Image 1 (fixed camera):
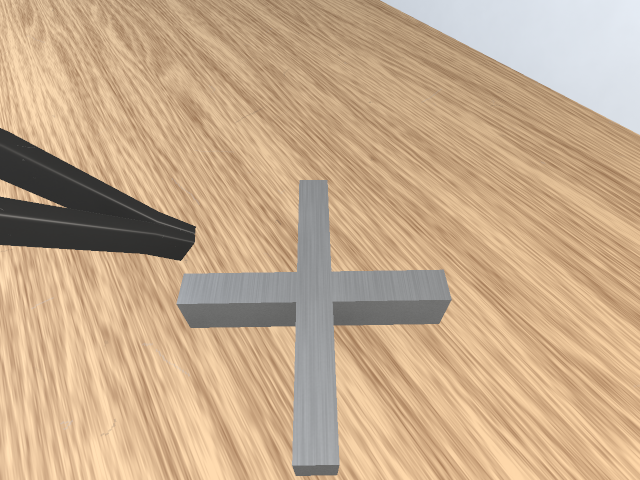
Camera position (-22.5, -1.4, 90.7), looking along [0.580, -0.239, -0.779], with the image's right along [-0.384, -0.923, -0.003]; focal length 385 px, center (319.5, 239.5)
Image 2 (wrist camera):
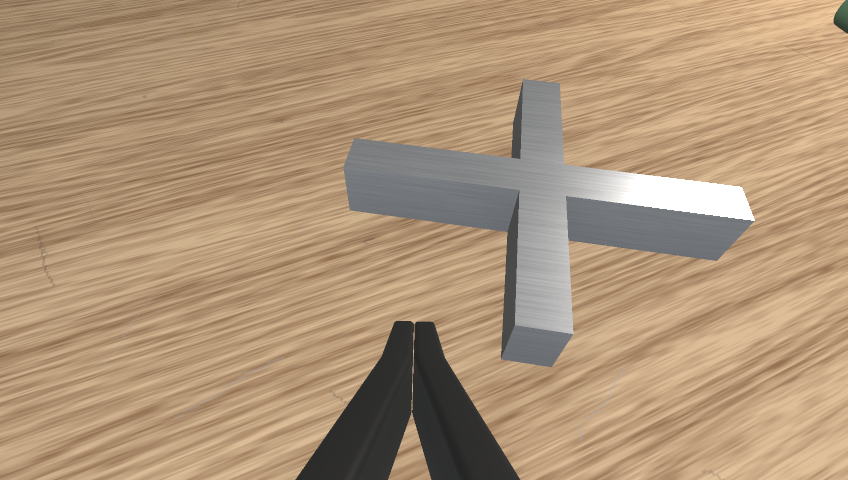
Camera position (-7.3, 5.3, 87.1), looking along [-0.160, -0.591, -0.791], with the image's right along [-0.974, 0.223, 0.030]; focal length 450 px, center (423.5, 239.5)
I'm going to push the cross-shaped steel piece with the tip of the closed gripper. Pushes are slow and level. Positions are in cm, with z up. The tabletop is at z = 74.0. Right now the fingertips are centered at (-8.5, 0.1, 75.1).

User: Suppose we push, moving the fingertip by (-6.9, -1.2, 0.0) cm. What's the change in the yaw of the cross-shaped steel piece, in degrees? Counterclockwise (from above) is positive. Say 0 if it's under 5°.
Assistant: 34

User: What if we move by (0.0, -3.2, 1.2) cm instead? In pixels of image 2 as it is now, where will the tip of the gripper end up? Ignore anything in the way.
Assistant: (392, 235)

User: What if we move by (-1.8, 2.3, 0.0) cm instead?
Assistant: (500, 419)

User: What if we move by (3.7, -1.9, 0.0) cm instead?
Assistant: (276, 315)

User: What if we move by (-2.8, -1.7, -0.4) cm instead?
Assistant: (486, 289)

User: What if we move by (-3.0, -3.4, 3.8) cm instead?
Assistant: (498, 155)
